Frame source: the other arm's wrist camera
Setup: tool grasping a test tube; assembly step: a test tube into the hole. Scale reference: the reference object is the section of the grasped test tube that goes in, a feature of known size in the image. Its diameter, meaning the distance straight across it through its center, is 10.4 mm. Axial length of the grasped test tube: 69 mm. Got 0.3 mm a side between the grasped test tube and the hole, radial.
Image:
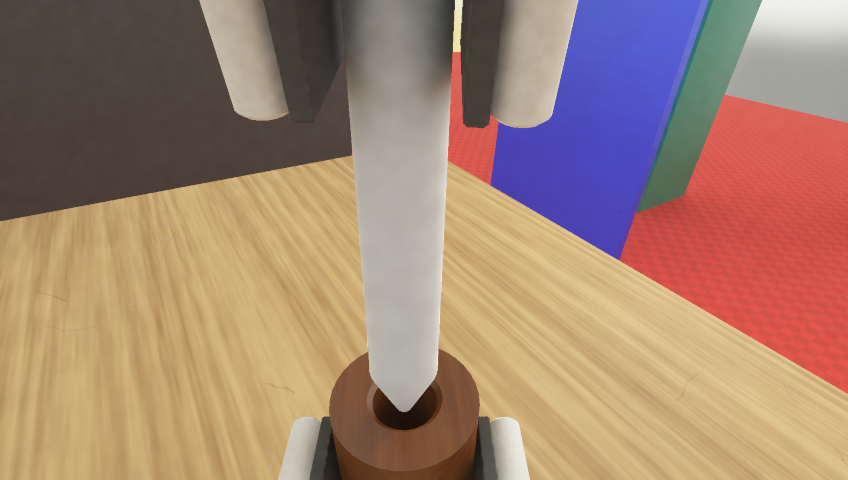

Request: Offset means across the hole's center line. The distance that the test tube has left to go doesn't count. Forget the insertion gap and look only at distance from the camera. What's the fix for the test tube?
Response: Move it away from the camera.
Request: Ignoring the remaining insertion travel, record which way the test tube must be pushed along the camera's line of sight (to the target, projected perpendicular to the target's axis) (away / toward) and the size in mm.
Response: Away, 1.5 mm
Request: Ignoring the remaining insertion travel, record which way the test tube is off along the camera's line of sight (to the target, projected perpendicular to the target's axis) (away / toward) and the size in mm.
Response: Toward, 1.5 mm
